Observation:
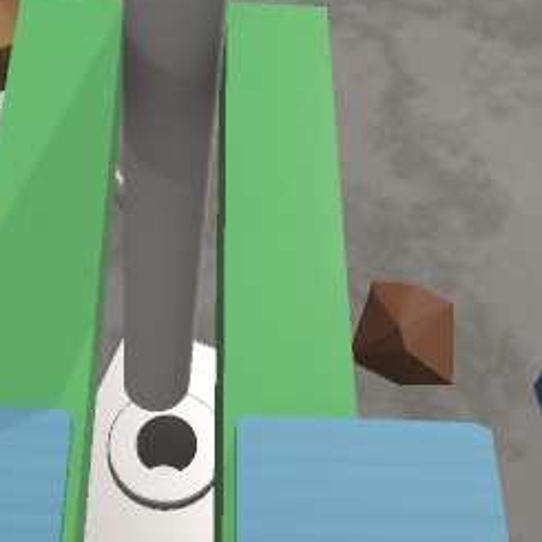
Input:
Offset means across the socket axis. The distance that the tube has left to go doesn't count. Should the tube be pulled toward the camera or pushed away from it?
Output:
pulled
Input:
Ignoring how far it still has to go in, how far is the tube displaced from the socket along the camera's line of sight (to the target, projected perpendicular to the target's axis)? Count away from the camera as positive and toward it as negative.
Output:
+1 mm
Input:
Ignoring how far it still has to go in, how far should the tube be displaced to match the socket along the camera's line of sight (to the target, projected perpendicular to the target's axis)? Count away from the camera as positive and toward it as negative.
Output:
-1 mm
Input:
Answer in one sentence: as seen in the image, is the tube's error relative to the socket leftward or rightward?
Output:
Its error is leftward.
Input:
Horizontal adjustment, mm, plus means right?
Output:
2 mm
